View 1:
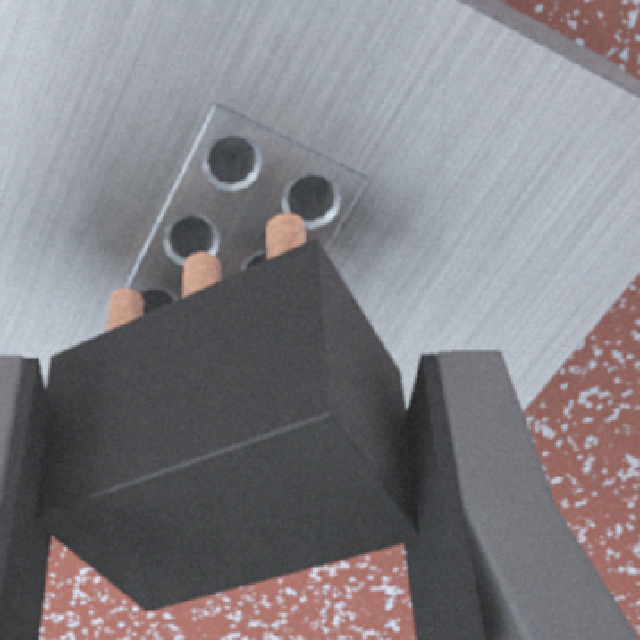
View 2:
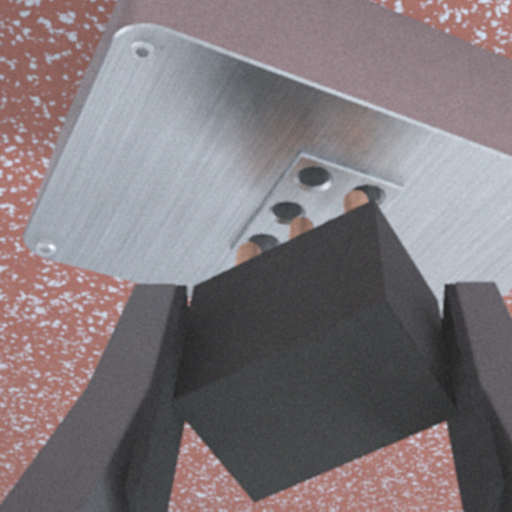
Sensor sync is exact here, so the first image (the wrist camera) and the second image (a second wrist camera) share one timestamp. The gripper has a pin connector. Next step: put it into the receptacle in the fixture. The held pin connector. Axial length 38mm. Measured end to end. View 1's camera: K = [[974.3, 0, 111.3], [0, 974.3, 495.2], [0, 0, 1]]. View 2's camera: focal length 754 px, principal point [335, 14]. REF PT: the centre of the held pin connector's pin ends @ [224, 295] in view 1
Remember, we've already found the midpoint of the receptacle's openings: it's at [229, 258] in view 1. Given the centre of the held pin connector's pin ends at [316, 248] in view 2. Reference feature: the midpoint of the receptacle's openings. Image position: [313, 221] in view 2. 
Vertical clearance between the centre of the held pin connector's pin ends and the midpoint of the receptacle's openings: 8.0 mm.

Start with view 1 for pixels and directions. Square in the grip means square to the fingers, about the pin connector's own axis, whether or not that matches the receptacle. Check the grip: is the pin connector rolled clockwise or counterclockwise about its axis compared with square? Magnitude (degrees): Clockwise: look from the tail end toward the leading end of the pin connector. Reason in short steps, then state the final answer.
Across its leading end, its midline runs from [140, 332] to [318, 255]
Square in the fingers, that would run from [124, 297] to [327, 294]
So it's rolled about 30° counterclockwise
Answer: 30° counterclockwise
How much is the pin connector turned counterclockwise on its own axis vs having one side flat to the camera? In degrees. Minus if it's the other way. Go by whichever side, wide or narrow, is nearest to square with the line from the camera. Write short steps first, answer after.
Across its leading end, its midline runs from [140, 332] to [318, 255]
Square to the camera, that would run from [124, 298] to [327, 293]
So it's rolled about 29° counterclockwise
Answer: 29
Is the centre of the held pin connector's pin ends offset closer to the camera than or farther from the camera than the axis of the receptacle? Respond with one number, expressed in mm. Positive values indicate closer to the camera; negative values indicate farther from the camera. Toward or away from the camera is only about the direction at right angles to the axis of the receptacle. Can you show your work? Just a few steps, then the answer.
View 1: leading end at [224, 295], receptacle at [229, 258]
View 2: leading end at [316, 248], receptacle at [313, 221]
Let g be the gap along the axis, d the offset away from view 1's camera, and s the offset to the right in view 1
s ≈ -0.8 mm
In view 1 it looks 4.9 mm out along the axis: 0.39 g + 0.92 d + 0.01 s = 4.9
In view 2 it looks 5.2 mm out along the axis: 0.8 g - 0.59 d + 0.02 s = 5.2
Solving: g = 8.0 mm, d = 2.0 mm
Answer: -2.0
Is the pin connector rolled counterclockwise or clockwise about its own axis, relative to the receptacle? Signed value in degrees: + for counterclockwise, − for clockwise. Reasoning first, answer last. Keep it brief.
Across its leading end, its midline runs from [140, 332] to [318, 255]
Matched to the receptacle, that would run from [181, 358] to [275, 221]
So it's rolled about 33° clockwise
Answer: -33
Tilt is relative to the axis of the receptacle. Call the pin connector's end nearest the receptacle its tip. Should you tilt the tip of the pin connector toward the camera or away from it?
away
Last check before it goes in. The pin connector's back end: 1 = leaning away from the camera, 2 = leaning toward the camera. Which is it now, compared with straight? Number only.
1
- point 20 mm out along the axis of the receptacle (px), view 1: [231, 322]
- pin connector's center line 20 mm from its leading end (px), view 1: [224, 408]
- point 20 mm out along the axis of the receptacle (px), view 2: [312, 310]
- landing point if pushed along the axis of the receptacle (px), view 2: [316, 215]
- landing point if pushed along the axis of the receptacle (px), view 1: [224, 271]
